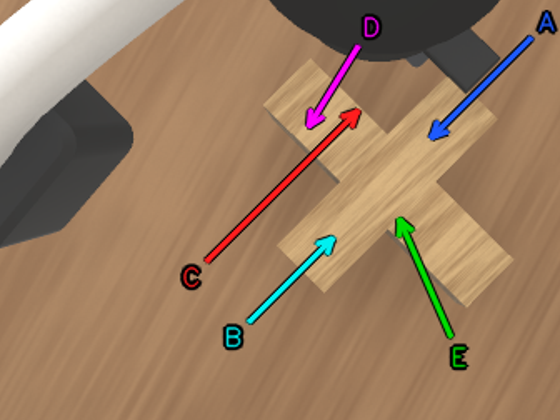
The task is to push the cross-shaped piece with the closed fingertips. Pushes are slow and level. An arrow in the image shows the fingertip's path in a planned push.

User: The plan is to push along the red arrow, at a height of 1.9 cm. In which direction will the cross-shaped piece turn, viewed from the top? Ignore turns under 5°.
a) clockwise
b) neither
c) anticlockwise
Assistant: a
